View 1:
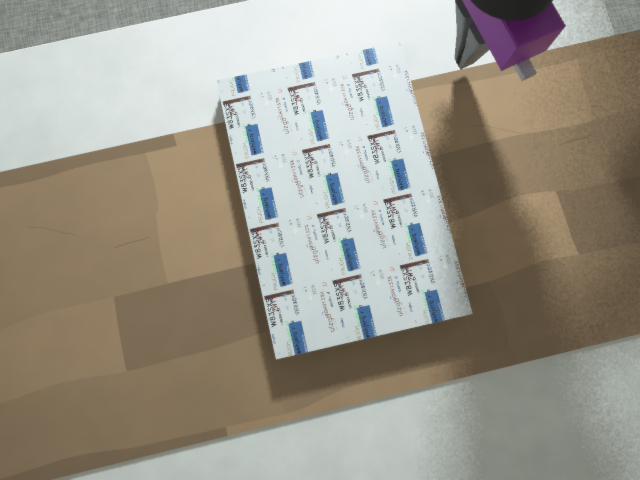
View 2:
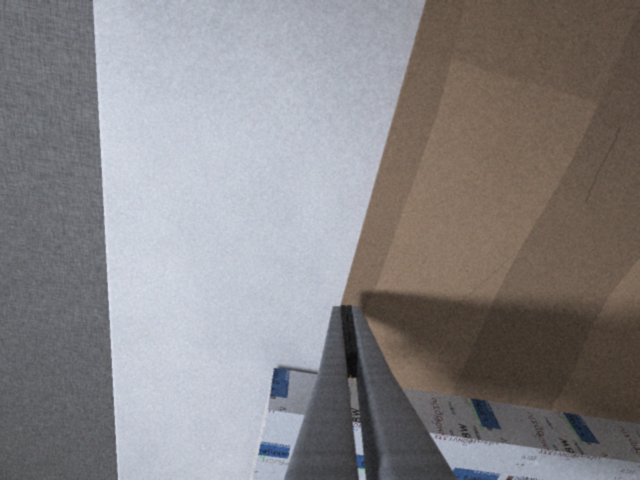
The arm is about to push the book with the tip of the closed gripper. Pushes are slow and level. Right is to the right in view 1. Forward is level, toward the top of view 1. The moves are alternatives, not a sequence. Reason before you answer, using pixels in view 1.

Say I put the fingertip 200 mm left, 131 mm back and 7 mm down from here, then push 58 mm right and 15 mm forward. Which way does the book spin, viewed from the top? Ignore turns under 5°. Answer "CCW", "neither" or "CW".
Center of mass: [340, 197]
Path: [203, 226] to [280, 208]
Looking along the push, its line passes 4 mm left of the center of mass.
That leaves almost no lever to turn it.
Answer: neither

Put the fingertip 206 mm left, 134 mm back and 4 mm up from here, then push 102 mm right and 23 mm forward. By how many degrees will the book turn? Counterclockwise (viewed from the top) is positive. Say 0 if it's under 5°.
Center of mass: [340, 197]
Path: [193, 227] to [331, 197]
The line of the push goes through the center of mass.
That leaves almost no lever to turn it.
Answer: 0

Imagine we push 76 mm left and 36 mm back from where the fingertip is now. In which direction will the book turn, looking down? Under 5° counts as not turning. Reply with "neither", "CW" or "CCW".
Center of mass: [340, 197]
Path: [463, 61] to [367, 104]
Looking along the push, its line passes 57 mm right of the center of mass.
Pushing on the right turns it counterclockwise.
Answer: CCW
